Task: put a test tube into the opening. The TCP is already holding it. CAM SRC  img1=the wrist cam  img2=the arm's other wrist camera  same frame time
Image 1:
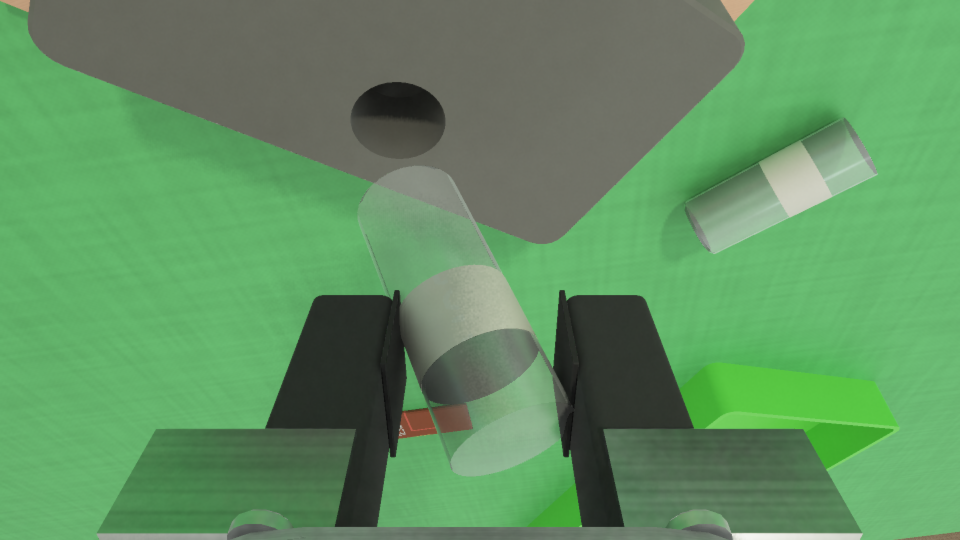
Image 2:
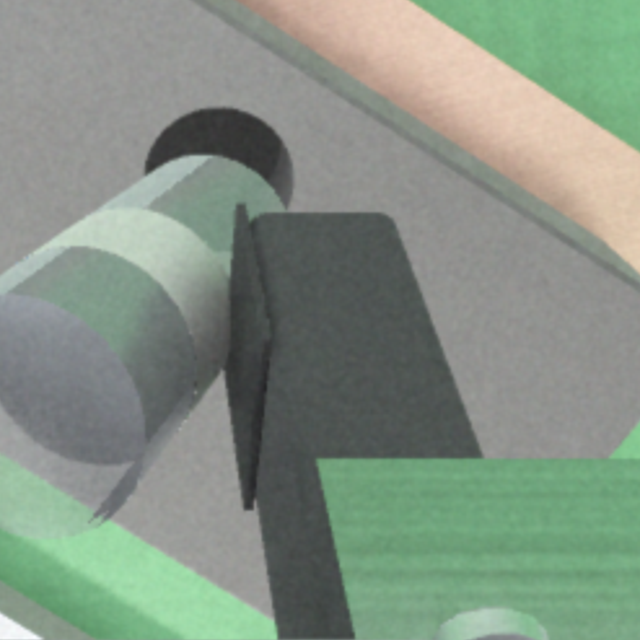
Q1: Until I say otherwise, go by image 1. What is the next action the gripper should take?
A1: Swing the test tube's tail end 16.7 degrees to the left, pivoting on its leading end. Move the test tube 1.3 mm to the left. Then guide it straight in.
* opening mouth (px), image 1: (398, 122)
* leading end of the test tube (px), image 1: (406, 202)
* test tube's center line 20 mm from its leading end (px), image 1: (444, 286)
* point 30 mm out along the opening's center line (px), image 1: (399, 232)
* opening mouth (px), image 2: (218, 180)
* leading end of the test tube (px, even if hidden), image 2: (210, 237)
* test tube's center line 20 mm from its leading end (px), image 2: (150, 295)
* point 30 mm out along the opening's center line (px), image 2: (224, 256)
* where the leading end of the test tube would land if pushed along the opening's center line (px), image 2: (207, 181)
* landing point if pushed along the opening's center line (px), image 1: (405, 121)

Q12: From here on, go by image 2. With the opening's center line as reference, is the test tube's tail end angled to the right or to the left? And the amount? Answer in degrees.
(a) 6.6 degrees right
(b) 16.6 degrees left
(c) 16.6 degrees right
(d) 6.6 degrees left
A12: b

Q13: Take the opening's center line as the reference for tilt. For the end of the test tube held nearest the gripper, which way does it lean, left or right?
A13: left
